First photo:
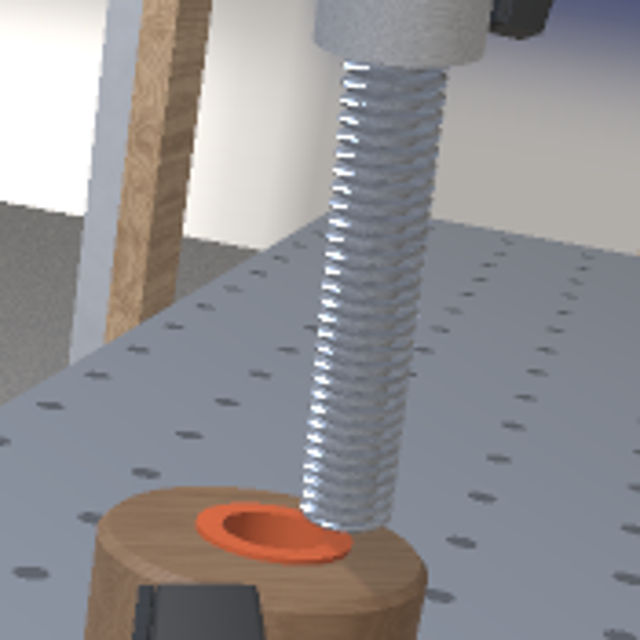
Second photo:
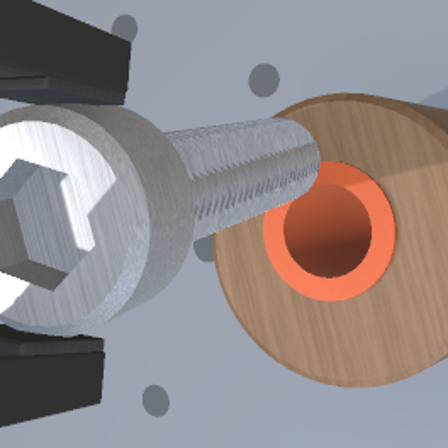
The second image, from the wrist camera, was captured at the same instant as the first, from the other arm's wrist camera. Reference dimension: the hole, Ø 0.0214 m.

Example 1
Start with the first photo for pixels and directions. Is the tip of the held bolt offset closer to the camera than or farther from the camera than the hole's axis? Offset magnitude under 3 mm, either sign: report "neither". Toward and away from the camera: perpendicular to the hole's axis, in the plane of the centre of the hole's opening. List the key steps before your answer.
The first photo: leading end at [345, 512], hole at [274, 530]
The second photo: leading end at [280, 159], hole at [326, 231]
Let g be the gap along the axis, d the offset away from the first photo's camera, and s the offset to the right in the first photo
s ≈ 13.9 mm
In the first photo it looks 6.0 mm out along the axis: 0.95 g + 0.32 d - 0.01 s = 6.0
In the second photo it looks 8.4 mm out along the axis: 0.38 g + 0.87 d - 0.31 s = 8.4
Solving: g = 1.8 mm, d = 13.8 mm
So: Farther
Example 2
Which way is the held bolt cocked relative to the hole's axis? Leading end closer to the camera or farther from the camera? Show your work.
If it were straight, the held bolt would be seen about 72° from end-on
It's seen about 63° from end-on
Its rear end leans 72 - 63 = 9° closer to the camera, so its leading end points farther from the camera
So: Farther
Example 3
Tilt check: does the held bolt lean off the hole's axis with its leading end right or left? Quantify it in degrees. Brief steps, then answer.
Leading end at [345, 512]
50 mm back along its center line: [371, 283]
If it were straight, that would be at [388, 275]
The difference has a component of 15.3 px left
At about 5.12 px/mm, that's 15.3 / 5.12 = 3.0 mm
Its rear end leans asin(3.0 / 50) = 3° that way, so its leading end points right
So: 3 degrees right
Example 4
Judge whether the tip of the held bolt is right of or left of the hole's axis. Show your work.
Leading end at [345, 512], hole at [274, 530]
Gap along the axis ≈ 1.7 mm
Pushed straight in, it lands at [344, 520]
Its miss has a component of 67.5 px right
Scale that way ≈ 4.86 px/mm
Offset = 67.5 / 4.86 = 13.9 mm
So: Right
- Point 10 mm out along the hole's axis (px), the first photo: [281, 483]
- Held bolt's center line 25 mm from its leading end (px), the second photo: [246, 168]
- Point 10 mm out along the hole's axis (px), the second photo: [309, 233]
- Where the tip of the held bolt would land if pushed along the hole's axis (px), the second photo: [283, 159]
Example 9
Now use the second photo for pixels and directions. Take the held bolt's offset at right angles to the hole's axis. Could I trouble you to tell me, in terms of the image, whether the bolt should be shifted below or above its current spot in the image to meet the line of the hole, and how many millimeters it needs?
Below, 16.9 mm
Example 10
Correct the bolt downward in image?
Yes
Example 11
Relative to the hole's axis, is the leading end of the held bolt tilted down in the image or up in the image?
Up
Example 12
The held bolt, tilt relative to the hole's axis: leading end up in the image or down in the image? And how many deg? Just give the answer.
6 degrees up
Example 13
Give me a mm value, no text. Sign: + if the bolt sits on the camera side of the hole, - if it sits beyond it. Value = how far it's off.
-10.0
